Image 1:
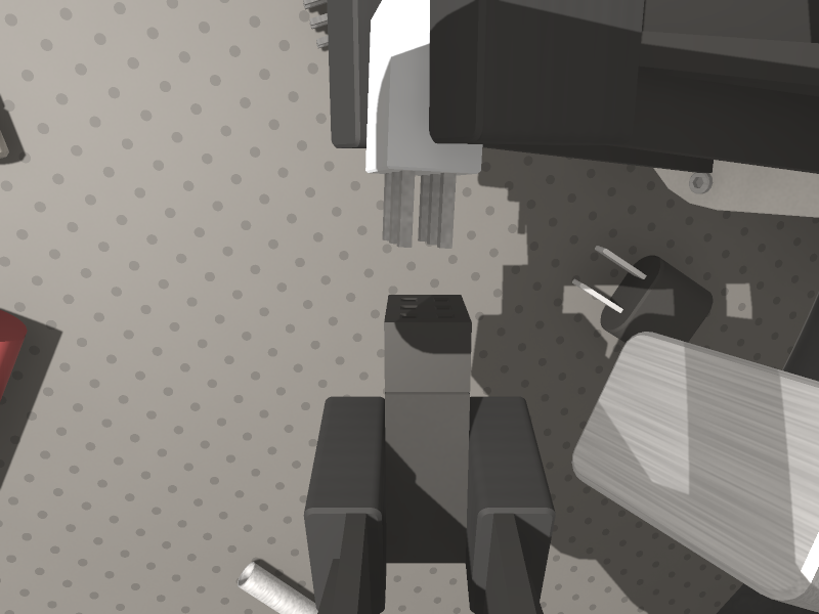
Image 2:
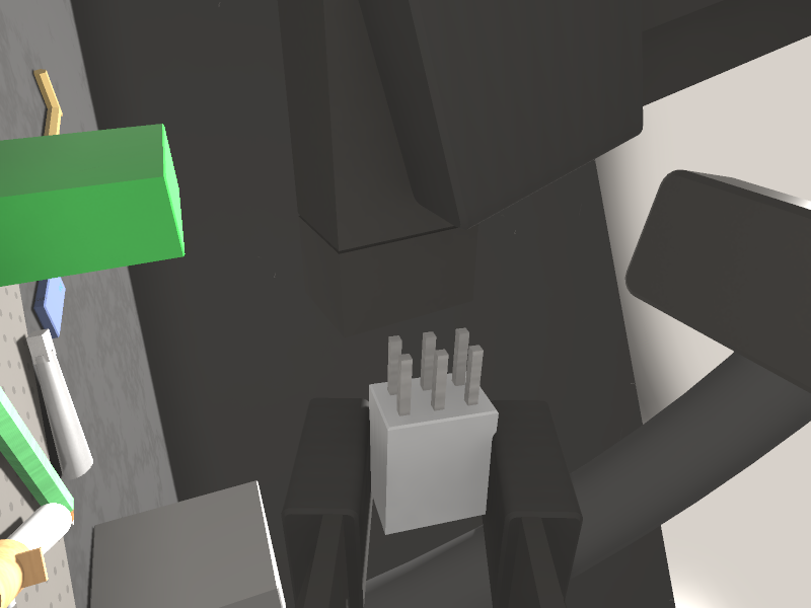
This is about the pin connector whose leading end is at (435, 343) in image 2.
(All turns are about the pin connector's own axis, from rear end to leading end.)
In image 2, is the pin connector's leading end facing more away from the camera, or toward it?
toward
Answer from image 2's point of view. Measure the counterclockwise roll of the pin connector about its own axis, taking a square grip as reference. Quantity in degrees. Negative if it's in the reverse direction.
17
